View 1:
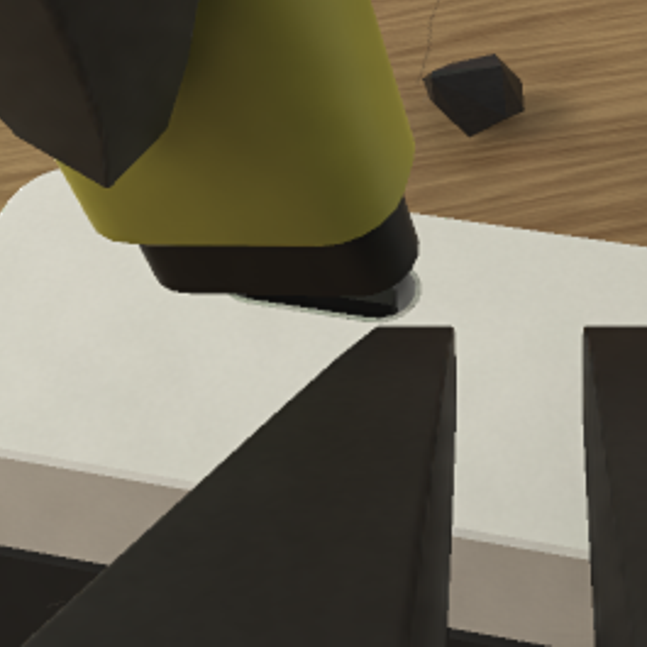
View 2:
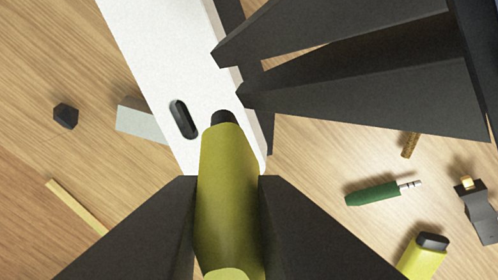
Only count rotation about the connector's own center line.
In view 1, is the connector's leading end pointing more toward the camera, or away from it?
Away
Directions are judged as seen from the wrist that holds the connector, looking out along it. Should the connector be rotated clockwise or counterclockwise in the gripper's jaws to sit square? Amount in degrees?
Clockwise, 21.4 deg
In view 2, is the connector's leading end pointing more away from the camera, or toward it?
Away
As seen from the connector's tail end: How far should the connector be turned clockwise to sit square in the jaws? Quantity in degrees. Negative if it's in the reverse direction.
21.4
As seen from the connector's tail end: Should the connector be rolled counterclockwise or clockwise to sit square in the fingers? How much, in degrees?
Clockwise, 21.4 deg
